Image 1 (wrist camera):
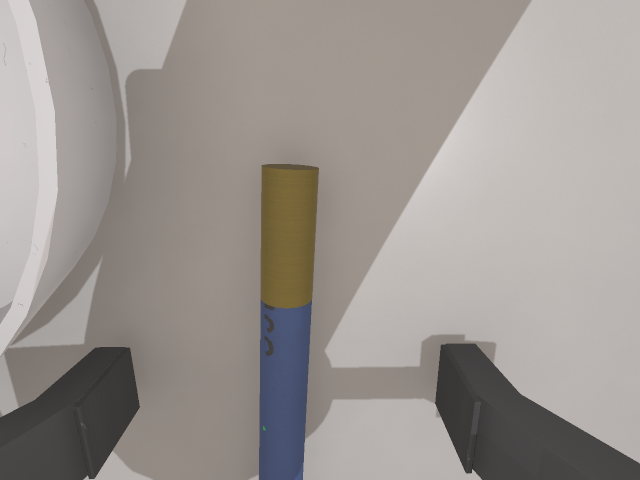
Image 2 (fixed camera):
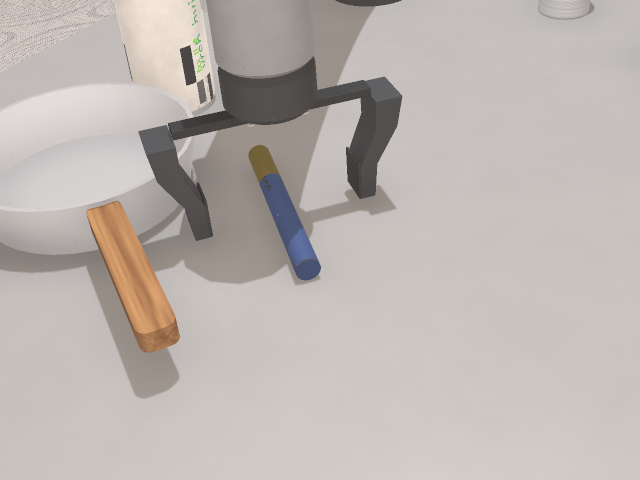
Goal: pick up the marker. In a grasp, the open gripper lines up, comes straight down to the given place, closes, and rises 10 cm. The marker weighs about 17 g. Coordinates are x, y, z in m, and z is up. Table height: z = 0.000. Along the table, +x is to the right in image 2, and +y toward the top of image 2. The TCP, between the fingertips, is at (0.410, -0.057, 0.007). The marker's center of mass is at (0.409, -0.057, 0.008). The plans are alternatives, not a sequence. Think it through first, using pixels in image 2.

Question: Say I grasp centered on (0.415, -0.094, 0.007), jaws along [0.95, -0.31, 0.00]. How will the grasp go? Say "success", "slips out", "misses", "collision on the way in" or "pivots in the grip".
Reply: Open fingertips: (216, 229) and (365, 252)
Their height above the table: 0.007 m
Way in: clear.
The fingers overlap it by 0.009 m from their tips.
Width at the pads: 0.031 m
Once gripped, the pads press on it head-on.
Weight: about 17 g
Center of mass: (281, 206), 0.040 m horizontally from the middle of where it's gripped
The pads can hold that.
Answer: success

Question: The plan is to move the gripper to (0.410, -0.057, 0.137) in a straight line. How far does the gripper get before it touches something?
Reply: Path of the gripper's tip: (282, 208) to (261, 24)
Height above the table: 0.007 m to 0.137 m
Nothing is in the way.
Answer: All the way

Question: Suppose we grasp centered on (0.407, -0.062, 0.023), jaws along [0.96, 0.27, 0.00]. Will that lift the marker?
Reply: Open fingertips: (199, 208) and (350, 176)
Their height above the table: 0.023 m
Way in: clear.
Between the pads: nothing. They close 0.007 m short of it.
Answer: No
